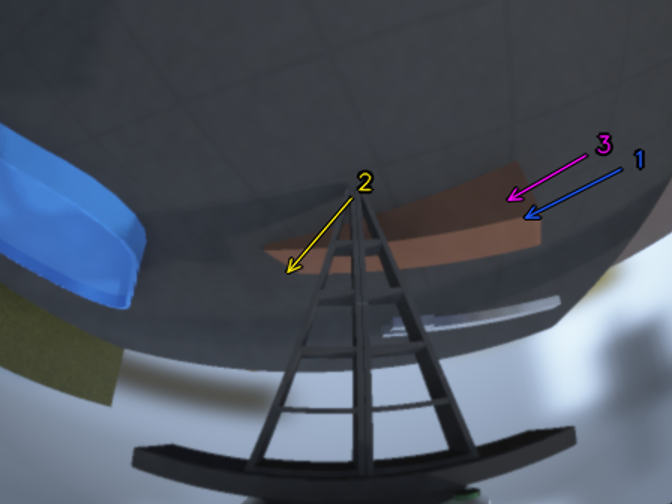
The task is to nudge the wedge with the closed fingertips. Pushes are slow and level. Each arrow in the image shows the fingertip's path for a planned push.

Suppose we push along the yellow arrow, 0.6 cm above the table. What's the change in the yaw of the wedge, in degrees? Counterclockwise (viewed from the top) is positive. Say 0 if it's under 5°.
11
